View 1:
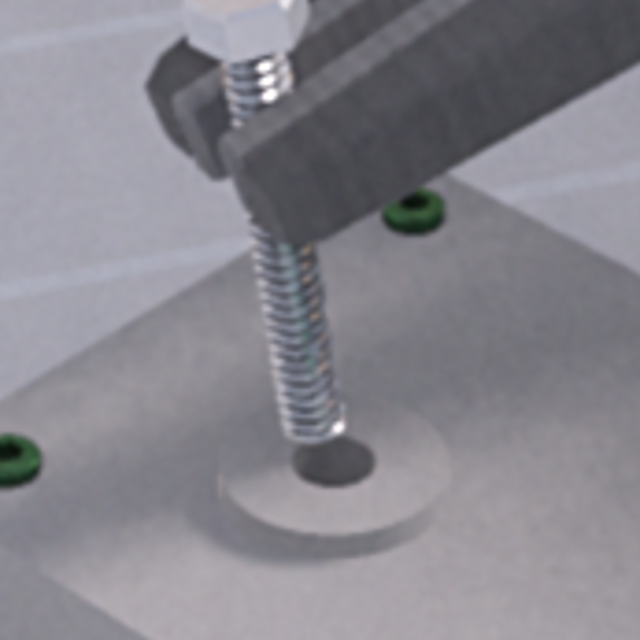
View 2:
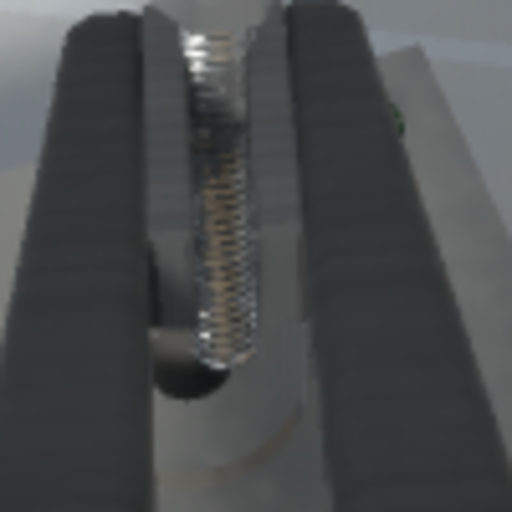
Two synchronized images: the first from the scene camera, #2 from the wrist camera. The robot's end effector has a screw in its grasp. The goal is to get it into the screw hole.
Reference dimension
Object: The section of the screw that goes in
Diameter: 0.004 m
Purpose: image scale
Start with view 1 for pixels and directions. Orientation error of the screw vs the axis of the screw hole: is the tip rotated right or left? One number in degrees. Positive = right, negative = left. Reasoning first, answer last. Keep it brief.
Tip at (313, 425)
30 mm back along its center line: (247, 19)
If it were straight, that would be at (310, 12)
The difference has a component of 62.5 px left
At about 17.37 px/mm, that's 62.5 / 17.37 = 3.6 mm
Its tail end leans asin(3.6 / 30) = 7° that way, so its tip points right
=> 7

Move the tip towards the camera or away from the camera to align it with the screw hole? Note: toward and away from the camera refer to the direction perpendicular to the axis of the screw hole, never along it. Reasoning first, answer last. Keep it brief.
View 1: tip at (313, 425), screw hole at (333, 461)
View 2: tip at (224, 343), screw hole at (188, 360)
Let g be the gap along the axis, d the offset away from view 1's camera, and s the offset to the right in view 1
s ≈ -1.2 mm
In view 1 it looks 2.2 mm out along the axis: 0.79 g + 0.61 d = 2.2
In view 2 it looks 0.6 mm out along the axis: 0.52 g - 0.5 d - 0.69 s = 0.6
Solving: g = 1.3 mm, d = 1.9 mm
=> towards

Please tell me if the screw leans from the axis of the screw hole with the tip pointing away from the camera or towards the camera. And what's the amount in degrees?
away, 1°

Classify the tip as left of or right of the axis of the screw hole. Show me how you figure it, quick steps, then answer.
Tip at (313, 425), screw hole at (333, 461)
Gap along the axis ≈ 1.4 mm
Pushed straight in, it lands at (313, 443)
Its miss has a component of 19.6 px left
Scale that way ≈ 16.24 px/mm
Offset = 19.6 / 16.24 = 1.2 mm
=> left

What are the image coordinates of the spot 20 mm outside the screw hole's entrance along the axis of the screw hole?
(332, 193)

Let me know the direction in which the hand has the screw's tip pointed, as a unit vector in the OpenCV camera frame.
[0.12, 0.79, 0.60]

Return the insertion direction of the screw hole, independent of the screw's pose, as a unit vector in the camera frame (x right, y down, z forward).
[0.00, 0.80, 0.60]

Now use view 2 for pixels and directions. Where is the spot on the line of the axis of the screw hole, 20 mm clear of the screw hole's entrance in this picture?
(162, 162)

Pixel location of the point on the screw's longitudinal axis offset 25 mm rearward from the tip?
(216, 46)

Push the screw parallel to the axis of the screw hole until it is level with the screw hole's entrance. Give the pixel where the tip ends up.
(225, 356)
